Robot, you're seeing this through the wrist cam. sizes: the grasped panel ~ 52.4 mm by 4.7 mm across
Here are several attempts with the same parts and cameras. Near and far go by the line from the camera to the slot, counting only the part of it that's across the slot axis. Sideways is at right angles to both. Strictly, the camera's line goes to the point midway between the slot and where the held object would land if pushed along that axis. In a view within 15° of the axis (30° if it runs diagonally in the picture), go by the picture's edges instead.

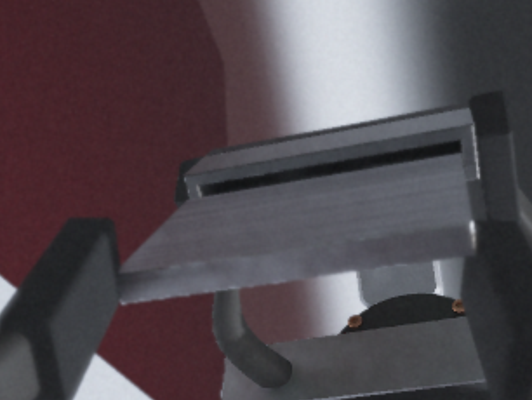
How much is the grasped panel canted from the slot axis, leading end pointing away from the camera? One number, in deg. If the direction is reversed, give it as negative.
-0.1
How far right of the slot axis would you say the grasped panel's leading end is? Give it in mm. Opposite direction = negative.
0.0
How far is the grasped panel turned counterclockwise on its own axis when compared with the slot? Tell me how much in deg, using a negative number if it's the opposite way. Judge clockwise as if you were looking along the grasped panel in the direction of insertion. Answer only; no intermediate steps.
0.0
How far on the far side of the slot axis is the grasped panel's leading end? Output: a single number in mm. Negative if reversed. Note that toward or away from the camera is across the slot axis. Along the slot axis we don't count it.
0.0

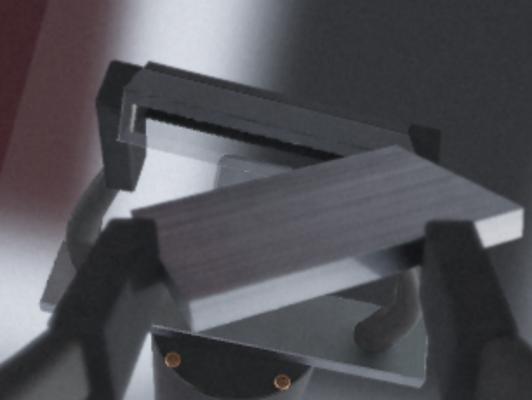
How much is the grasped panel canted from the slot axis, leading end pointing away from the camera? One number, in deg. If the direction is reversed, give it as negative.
+8.7
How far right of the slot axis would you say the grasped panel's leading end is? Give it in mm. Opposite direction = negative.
+2.1
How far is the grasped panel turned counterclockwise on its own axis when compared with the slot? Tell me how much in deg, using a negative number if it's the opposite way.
+19.6
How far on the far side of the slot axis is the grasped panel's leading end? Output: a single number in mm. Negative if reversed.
+2.4

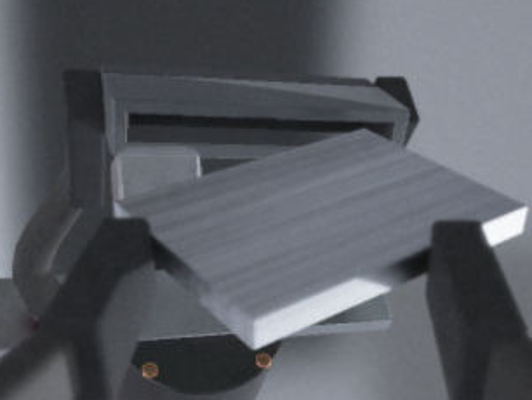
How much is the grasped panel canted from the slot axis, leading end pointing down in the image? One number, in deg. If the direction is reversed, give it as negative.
-2.2
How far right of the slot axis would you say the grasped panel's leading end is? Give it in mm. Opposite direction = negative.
-6.8
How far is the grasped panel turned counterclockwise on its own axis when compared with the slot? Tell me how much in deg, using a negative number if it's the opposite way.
+8.2
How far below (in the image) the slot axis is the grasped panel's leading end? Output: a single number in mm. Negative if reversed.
+2.2

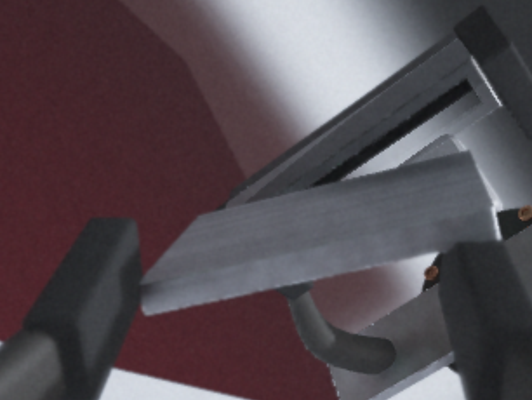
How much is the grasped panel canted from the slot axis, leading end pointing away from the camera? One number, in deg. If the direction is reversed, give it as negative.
+8.3
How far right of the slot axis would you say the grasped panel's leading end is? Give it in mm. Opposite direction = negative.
-4.1
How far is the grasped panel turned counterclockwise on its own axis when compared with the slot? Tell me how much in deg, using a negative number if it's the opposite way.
-20.7
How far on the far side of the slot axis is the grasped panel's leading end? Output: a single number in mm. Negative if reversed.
+2.5

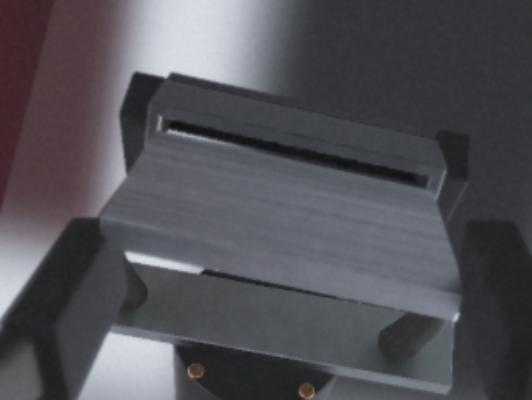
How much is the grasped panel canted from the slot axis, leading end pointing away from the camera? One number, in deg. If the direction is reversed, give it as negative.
0.0
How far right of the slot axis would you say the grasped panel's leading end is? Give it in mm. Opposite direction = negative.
0.0
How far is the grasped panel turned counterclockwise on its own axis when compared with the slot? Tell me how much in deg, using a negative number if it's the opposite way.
0.0
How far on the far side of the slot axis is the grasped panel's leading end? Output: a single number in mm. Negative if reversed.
-0.1
